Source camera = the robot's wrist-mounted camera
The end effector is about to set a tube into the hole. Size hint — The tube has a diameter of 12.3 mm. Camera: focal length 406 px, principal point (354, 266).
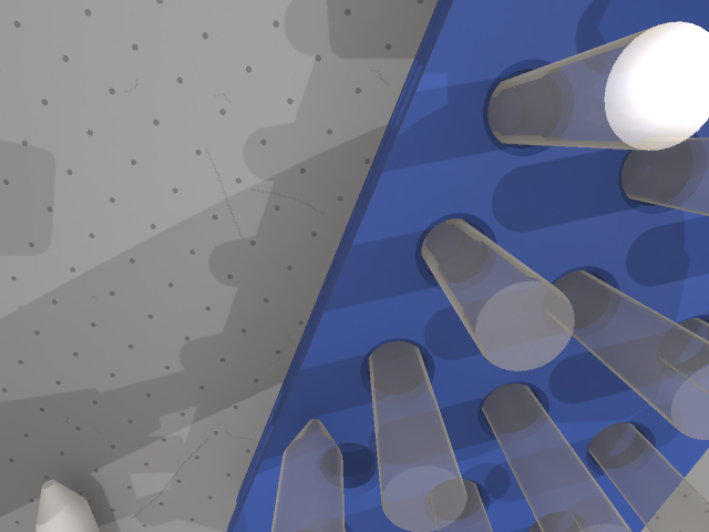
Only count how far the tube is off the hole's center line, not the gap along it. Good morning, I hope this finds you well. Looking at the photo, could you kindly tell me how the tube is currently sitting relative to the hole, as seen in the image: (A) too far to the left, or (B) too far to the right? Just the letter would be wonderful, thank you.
A
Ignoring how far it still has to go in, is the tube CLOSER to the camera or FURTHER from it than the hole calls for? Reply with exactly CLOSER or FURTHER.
CLOSER
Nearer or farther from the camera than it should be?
nearer
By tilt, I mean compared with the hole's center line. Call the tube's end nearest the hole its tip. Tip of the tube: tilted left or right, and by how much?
Left by 2°
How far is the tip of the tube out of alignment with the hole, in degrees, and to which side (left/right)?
2 degrees, left
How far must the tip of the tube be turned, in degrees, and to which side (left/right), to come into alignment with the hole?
2 degrees, right
